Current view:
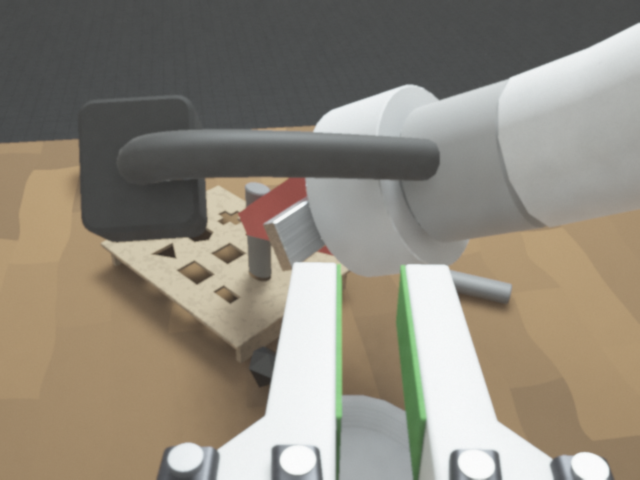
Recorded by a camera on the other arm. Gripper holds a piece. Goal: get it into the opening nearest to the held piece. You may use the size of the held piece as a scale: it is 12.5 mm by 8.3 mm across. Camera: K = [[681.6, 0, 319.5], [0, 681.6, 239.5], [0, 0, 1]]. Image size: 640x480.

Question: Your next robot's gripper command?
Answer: Roll the piece 10 degrees clockwise, as seen from its upper end. Move the piece 1.0 mm away from the viewer. Then slide it straight in.
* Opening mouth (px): (259, 273)
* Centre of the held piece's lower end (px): (260, 271)
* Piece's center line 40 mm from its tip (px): (257, 203)
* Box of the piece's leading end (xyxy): [249, 265, 270, 277]
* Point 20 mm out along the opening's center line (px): (259, 240)
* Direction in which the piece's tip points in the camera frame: [-0.03, 0.79, 0.62]
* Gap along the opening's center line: 2.2 mm
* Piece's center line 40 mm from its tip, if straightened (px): (258, 202)
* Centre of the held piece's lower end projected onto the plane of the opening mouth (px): (260, 275)
